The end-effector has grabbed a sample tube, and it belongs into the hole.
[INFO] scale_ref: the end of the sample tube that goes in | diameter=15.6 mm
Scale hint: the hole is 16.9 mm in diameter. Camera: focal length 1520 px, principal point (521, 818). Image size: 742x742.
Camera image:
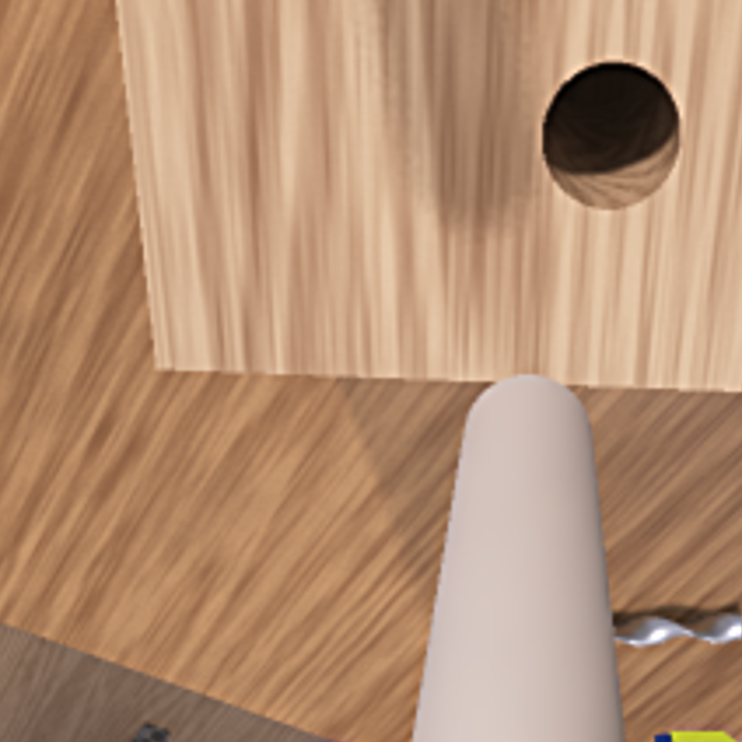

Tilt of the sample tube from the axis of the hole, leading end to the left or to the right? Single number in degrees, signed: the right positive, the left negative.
0
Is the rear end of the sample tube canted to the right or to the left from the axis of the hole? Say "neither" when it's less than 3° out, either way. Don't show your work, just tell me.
neither
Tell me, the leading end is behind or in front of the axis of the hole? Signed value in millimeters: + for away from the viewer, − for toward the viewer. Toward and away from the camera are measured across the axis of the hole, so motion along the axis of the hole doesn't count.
28
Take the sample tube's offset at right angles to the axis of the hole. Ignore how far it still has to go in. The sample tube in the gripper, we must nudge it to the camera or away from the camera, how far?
To the camera, 28 mm.
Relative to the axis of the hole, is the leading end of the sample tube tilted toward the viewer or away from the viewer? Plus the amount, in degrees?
9° away
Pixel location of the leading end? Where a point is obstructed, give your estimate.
(528, 437)
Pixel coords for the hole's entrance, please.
(611, 137)
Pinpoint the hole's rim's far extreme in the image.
(616, 209)
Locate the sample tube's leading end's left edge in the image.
(471, 444)
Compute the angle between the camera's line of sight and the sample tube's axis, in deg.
15
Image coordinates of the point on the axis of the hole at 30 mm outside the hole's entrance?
(627, 214)
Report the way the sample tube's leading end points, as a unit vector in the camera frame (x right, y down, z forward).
[0.01, -0.49, 0.87]
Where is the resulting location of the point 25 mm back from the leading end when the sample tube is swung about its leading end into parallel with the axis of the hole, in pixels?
(530, 535)
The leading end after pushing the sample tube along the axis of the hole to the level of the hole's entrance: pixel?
(526, 369)
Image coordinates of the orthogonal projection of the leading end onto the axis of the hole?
(622, 190)
